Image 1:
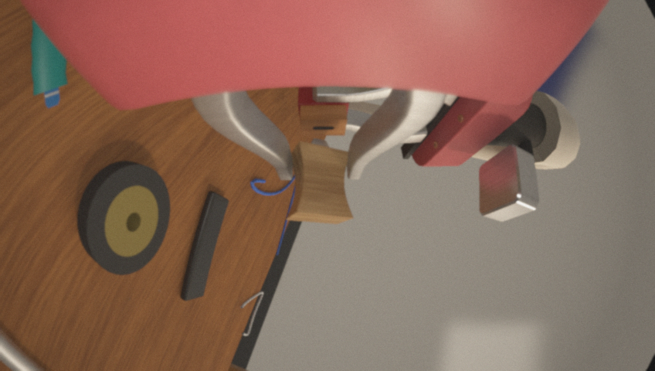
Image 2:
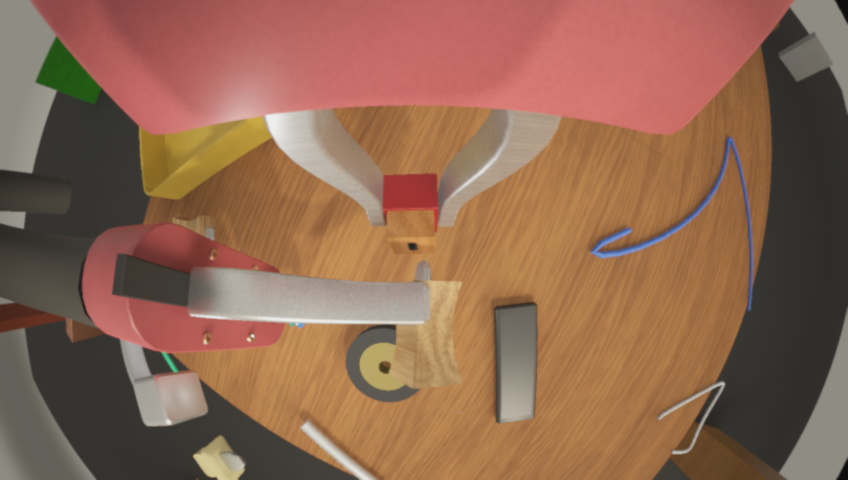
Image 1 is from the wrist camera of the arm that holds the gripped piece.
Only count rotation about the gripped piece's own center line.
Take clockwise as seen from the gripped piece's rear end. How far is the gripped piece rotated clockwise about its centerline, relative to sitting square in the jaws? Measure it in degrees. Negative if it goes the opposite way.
23
